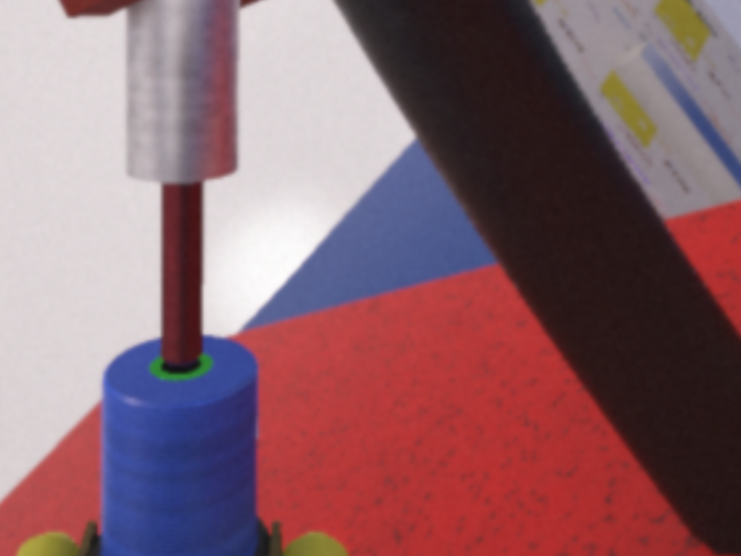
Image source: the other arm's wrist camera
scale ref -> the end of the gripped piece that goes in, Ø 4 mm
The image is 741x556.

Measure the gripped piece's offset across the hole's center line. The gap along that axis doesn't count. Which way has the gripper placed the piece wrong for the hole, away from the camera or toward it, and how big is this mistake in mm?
Toward the camera, 9.1 mm.
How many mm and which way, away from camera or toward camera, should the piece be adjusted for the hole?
9.1 mm away from the camera.
